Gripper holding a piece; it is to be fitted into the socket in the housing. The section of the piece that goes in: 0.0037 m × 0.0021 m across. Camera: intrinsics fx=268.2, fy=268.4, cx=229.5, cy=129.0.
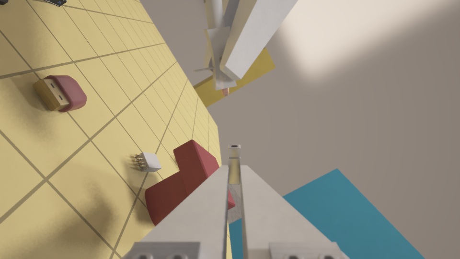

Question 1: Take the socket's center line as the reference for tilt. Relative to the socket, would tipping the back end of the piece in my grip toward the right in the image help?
Yes

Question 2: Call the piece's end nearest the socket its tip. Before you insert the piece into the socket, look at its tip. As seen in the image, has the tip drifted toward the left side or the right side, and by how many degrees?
The right side, 7 degrees

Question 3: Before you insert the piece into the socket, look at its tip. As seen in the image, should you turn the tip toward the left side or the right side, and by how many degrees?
The left side, 7 degrees

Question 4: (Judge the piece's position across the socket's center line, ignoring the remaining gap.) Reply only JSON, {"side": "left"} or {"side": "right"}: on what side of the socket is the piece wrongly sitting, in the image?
{"side": "left"}

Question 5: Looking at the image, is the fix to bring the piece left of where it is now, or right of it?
The fix is to bring it right.

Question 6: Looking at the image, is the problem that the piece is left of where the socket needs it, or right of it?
It's left of it.
